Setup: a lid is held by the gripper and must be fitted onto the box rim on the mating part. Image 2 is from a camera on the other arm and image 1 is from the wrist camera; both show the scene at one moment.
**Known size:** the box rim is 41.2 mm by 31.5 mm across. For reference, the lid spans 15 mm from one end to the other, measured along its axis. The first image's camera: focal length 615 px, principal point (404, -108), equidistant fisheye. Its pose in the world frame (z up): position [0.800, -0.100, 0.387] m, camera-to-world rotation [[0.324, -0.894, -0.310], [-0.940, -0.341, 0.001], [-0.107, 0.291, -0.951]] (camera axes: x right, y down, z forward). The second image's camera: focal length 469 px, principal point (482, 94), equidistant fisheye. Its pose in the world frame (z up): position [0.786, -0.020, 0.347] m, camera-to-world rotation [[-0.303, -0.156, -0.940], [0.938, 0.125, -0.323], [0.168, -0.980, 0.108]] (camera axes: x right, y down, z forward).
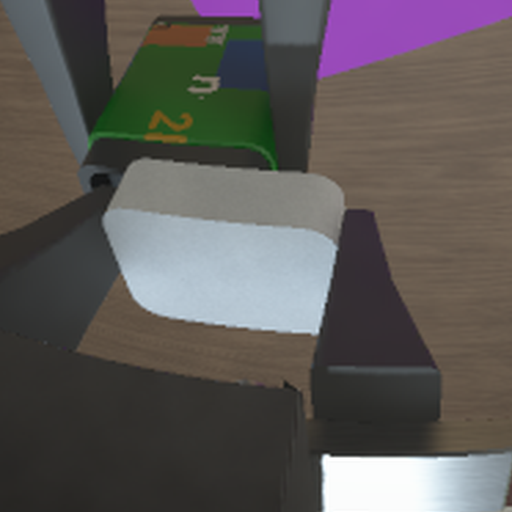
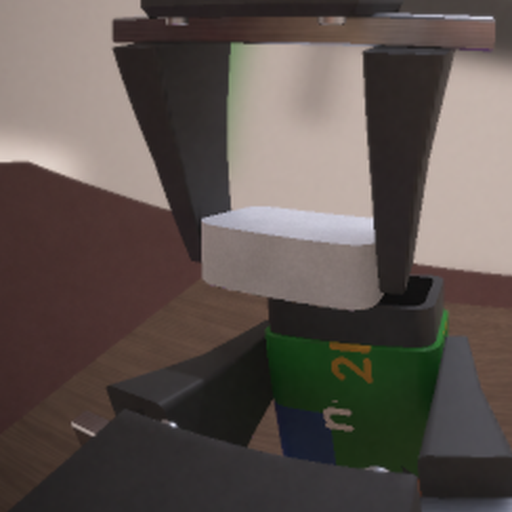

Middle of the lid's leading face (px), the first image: (239, 226)
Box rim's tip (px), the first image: (176, 223)
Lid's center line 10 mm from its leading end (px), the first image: (229, 261)
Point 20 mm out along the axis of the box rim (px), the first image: (156, 295)
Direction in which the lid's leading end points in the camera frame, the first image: [-0.01, -0.29, 0.96]
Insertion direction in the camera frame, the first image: [-0.06, -0.32, 0.95]
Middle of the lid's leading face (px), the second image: (302, 278)
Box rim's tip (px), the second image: (359, 287)
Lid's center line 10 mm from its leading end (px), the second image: (302, 241)
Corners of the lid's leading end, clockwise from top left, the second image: (192, 281), (256, 252), (399, 271), (371, 313)
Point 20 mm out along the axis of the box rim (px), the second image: (357, 210)
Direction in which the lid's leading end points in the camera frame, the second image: [-0.05, 0.99, -0.10]
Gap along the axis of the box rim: 2 mm
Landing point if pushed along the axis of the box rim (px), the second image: (303, 284)
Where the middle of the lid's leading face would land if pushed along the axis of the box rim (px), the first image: (240, 221)
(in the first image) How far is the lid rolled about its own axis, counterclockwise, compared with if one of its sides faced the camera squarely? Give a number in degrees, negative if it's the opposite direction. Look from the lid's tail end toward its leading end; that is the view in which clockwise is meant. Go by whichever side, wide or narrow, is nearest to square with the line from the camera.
17
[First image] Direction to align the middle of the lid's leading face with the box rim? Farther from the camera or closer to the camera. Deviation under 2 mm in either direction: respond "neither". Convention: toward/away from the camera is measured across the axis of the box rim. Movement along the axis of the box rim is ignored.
Farther
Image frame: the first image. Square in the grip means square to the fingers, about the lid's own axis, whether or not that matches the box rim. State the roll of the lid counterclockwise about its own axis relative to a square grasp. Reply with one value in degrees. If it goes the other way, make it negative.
0
